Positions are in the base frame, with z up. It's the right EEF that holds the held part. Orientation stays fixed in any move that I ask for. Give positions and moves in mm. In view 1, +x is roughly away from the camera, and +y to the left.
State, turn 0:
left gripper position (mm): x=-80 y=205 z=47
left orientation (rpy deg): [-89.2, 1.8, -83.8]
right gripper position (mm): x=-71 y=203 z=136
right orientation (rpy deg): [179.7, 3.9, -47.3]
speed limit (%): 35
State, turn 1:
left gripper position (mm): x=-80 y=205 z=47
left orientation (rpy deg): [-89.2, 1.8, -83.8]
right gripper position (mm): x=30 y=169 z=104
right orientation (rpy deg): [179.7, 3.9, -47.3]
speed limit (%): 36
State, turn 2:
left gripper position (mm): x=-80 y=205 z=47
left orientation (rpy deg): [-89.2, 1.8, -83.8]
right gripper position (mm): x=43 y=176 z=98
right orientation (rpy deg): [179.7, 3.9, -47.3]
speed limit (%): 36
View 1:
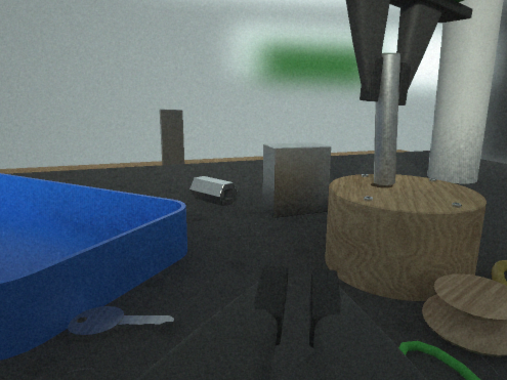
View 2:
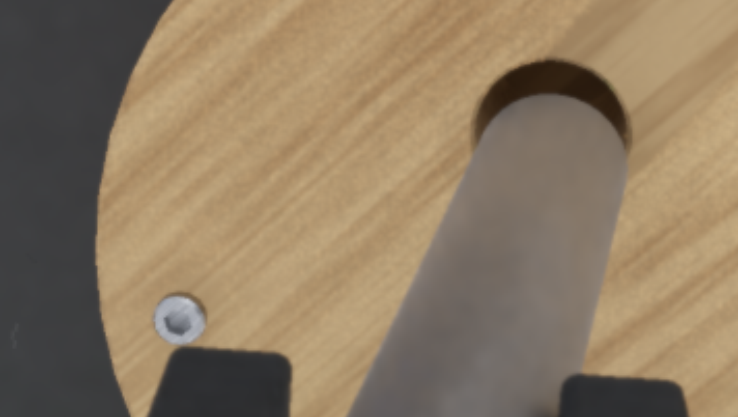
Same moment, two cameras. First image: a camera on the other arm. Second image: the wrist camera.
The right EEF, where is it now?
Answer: x=43 y=176 z=98

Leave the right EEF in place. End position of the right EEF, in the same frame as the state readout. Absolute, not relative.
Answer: x=43 y=176 z=98

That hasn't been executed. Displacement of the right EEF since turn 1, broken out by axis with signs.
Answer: x=13 y=7 z=-6
